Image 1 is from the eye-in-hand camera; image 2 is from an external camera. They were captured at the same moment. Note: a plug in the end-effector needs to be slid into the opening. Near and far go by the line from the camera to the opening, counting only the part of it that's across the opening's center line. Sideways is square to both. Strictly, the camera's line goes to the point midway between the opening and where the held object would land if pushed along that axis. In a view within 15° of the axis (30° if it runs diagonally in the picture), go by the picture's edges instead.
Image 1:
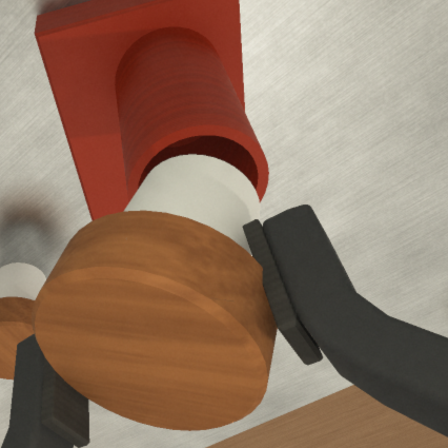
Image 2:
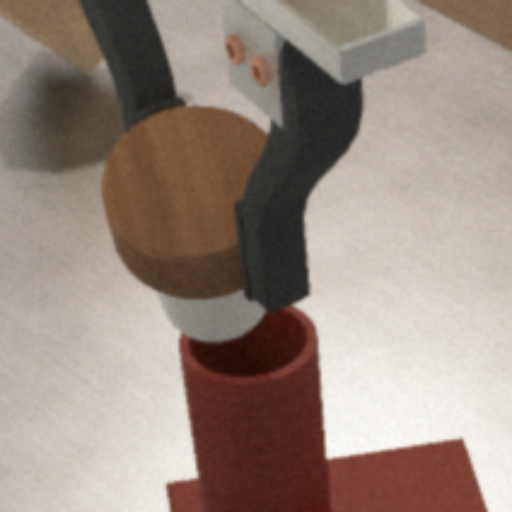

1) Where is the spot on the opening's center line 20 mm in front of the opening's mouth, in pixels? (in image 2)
(238, 255)
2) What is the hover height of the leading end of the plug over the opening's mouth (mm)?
12.9 mm
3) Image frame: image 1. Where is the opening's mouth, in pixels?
(197, 187)
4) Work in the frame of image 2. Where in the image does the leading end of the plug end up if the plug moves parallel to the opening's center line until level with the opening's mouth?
(221, 347)
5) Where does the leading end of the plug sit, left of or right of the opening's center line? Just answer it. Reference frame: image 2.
left
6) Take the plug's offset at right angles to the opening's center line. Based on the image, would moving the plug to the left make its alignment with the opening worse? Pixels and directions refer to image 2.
Yes
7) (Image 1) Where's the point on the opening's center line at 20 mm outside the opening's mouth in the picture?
(215, 253)
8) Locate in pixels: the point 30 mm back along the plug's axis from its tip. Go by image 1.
(152, 327)
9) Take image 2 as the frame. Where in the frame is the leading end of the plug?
(215, 294)
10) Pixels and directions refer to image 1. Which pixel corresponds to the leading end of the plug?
(198, 206)
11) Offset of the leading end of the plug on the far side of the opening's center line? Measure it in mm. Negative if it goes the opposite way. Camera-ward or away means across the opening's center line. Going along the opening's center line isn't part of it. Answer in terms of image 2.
-1.7
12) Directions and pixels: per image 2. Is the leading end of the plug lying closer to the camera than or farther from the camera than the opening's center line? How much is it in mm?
closer, 1.7 mm
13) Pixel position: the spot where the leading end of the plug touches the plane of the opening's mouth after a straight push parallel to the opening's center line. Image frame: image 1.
(187, 166)
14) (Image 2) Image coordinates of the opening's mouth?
(248, 339)
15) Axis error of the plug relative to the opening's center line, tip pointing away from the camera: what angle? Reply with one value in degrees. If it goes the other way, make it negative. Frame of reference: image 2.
21.8
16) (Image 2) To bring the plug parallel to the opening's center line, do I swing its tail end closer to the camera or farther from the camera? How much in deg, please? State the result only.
farther, 21.8 degrees
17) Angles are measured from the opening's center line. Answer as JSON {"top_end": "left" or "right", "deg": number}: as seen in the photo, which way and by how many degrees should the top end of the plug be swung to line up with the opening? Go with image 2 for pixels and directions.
{"top_end": "right", "deg": 2.2}
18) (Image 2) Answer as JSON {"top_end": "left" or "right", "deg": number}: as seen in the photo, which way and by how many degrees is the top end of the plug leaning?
{"top_end": "left", "deg": 2.2}
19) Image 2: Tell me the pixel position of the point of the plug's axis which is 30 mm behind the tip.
(197, 202)
